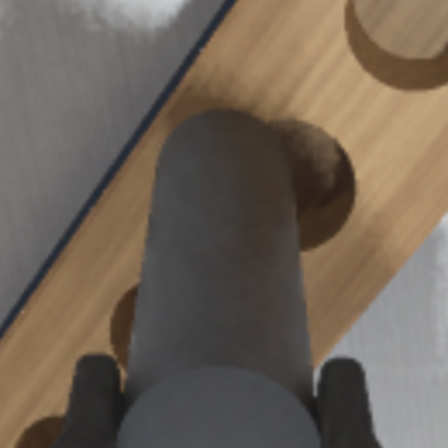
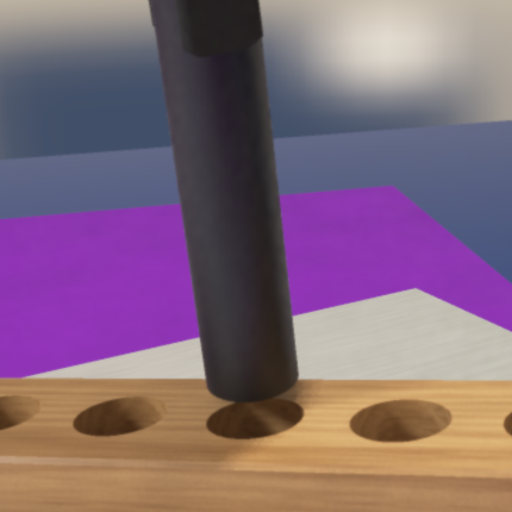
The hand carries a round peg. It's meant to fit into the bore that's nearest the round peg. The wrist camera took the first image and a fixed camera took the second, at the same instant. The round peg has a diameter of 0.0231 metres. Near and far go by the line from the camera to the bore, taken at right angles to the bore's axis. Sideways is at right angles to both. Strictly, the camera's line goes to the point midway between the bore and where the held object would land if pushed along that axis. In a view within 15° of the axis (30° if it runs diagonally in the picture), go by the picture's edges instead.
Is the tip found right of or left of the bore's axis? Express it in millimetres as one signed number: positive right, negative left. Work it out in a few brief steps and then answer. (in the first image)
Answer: Tip at (223, 176), bore at (287, 187)
Gap along the axis ≈ 5.9 mm
Pushed straight in, it lands at (228, 166)
Its miss has a component of 63.1 px left
Scale that way ≈ 5.79 px/mm
Offset = 63.1 / 5.79 = 10.9 mm
So: -10.9
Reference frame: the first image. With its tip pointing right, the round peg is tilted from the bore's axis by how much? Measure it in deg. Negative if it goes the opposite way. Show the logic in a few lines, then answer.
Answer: Tip at (223, 176)
50 mm back along its center line: (221, 291)
If it were straight, that would be at (175, 279)
The difference has a component of 47.1 px right
At about 7.18 px/mm, that's 47.1 / 7.18 = 6.6 mm
Its tail end leans asin(6.6 / 50) = 8° that way, so its tip points left
So: -8
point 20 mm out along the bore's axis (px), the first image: (275, 224)
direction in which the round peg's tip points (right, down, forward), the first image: [0.00, -0.50, 0.87]
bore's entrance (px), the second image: (255, 417)
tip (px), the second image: (252, 378)
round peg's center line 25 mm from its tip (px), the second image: (241, 287)
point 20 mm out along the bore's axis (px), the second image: (245, 340)
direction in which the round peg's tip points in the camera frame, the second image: [0.10, 0.91, 0.40]
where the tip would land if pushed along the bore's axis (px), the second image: (255, 400)
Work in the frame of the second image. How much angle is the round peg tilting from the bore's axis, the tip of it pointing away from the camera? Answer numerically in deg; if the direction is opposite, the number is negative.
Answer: 8
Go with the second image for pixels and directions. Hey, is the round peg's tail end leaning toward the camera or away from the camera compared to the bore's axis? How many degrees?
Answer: toward, 8°
